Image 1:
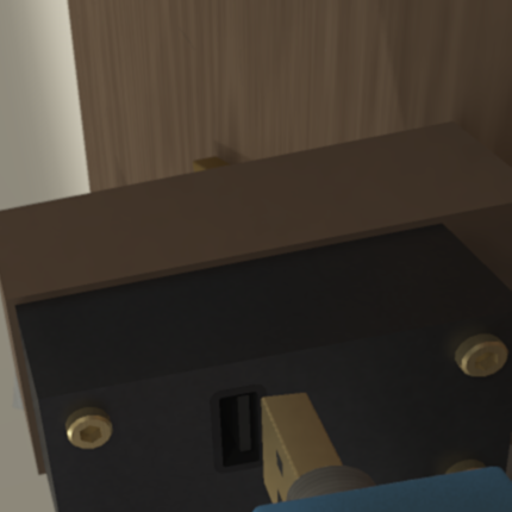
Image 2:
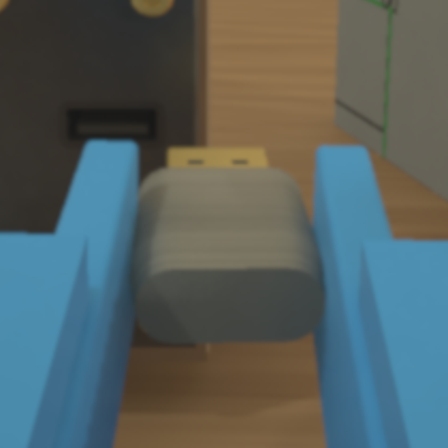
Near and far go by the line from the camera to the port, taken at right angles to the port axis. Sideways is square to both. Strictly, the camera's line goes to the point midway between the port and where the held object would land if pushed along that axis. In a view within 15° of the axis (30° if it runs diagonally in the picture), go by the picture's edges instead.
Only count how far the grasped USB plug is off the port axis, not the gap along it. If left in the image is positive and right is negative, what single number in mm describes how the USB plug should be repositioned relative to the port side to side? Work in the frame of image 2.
+14.2 mm

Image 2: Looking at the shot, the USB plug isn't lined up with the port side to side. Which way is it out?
Right

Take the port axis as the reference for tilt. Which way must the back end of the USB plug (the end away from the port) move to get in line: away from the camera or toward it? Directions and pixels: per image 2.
Away from the camera

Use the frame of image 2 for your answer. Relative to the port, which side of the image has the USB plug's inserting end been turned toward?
Left

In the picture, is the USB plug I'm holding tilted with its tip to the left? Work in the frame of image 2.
Yes

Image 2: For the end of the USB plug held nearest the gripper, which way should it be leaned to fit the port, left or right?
left

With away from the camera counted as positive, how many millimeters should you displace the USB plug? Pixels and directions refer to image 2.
2.8 mm

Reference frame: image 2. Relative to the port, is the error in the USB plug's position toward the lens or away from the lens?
Toward the lens
